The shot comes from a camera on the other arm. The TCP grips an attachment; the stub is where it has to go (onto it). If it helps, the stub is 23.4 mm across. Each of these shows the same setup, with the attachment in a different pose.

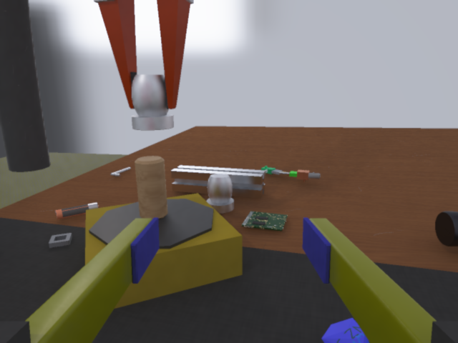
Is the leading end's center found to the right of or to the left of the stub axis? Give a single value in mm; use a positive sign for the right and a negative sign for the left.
+5.2
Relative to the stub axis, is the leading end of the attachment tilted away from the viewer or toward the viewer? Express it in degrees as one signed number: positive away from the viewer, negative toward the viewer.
0
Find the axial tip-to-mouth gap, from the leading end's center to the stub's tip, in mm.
24.5

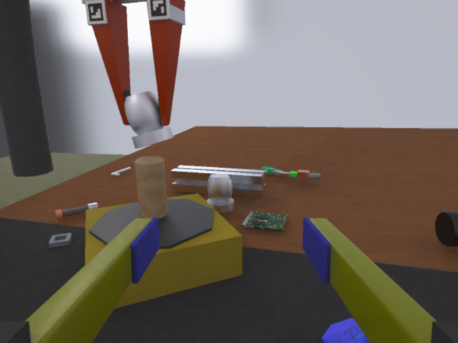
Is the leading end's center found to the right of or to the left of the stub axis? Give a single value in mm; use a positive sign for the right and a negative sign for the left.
+5.2
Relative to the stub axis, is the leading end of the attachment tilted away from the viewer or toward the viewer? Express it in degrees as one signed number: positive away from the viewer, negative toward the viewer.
-7
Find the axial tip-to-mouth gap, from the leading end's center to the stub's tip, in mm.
11.0

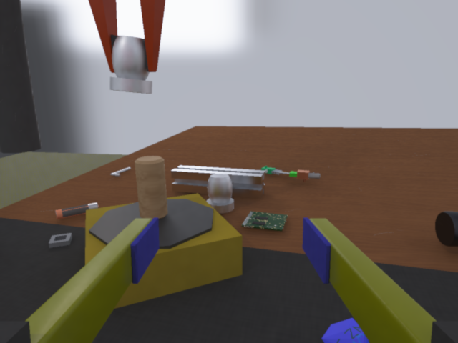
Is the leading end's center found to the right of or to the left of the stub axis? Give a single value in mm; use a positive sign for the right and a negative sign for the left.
-9.6
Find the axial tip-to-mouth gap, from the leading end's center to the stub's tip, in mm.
53.0

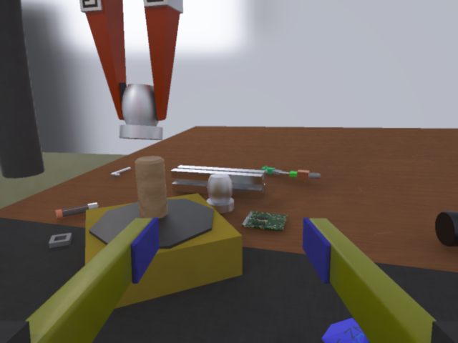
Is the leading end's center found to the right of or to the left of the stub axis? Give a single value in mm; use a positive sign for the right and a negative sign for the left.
-4.9
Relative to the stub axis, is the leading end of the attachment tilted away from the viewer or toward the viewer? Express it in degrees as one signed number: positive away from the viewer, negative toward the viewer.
-10
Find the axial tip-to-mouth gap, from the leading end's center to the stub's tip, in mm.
17.0

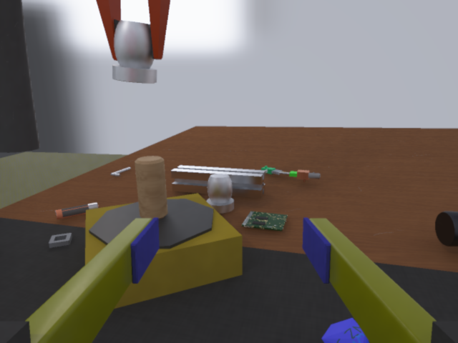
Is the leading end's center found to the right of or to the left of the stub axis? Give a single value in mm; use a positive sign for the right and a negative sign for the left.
-5.8
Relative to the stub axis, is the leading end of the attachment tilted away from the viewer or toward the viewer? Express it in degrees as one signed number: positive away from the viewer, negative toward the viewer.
+6
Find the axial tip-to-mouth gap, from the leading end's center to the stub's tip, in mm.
61.4

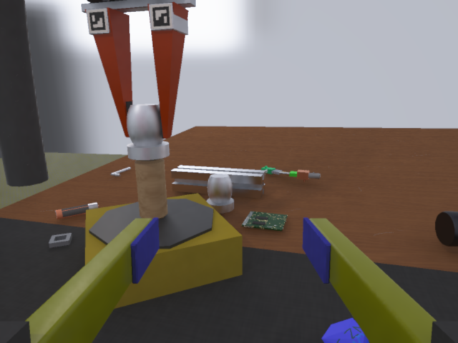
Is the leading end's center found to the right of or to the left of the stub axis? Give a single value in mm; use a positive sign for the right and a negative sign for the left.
0.0
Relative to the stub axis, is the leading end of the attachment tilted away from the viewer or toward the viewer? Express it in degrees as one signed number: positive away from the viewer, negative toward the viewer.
0
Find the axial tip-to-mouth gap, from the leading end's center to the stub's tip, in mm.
2.1

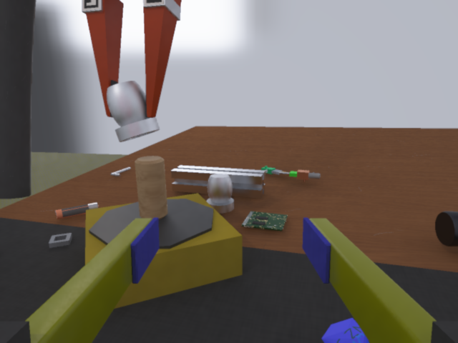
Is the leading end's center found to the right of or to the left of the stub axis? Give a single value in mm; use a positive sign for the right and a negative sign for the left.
-5.6
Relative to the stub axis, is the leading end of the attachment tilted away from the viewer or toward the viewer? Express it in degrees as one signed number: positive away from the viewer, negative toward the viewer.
-11
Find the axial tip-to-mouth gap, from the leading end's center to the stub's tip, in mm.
19.3

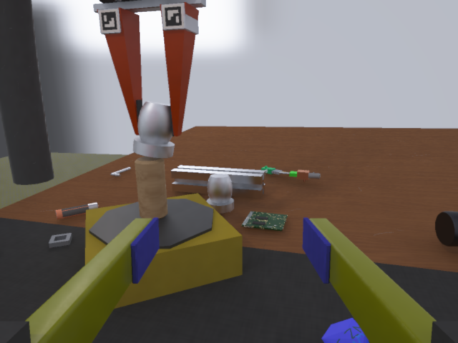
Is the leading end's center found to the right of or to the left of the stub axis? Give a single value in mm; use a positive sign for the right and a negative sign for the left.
+3.3
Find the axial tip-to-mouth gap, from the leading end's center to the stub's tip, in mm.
3.4
